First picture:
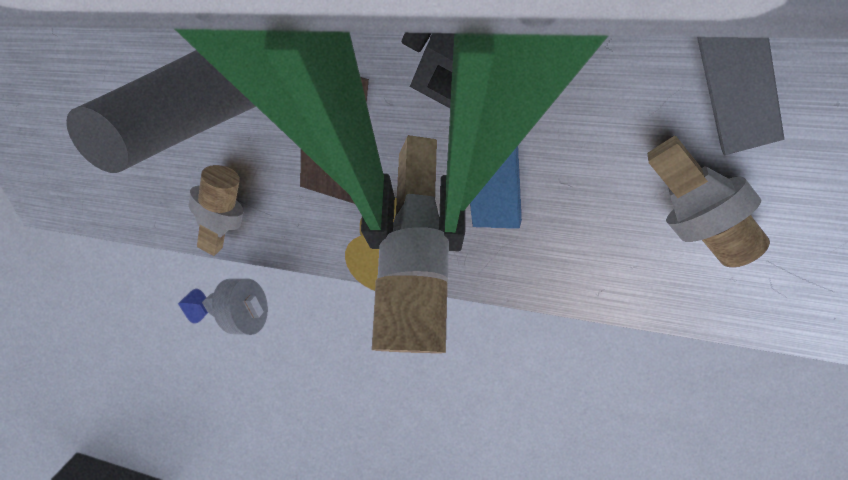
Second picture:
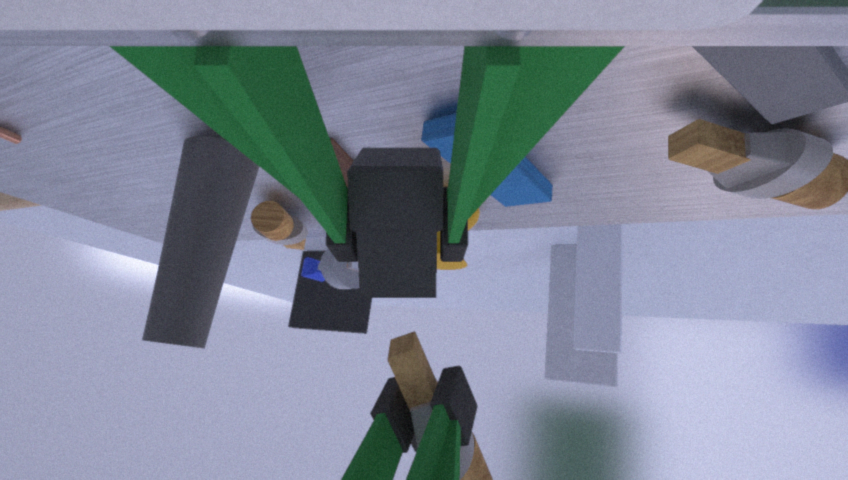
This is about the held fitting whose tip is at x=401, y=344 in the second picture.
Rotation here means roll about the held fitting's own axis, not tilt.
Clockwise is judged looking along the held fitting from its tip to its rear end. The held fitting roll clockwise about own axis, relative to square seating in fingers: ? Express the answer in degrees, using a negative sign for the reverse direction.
-15
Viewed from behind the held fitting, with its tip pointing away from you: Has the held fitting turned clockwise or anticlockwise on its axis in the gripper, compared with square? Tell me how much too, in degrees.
clockwise, 15°
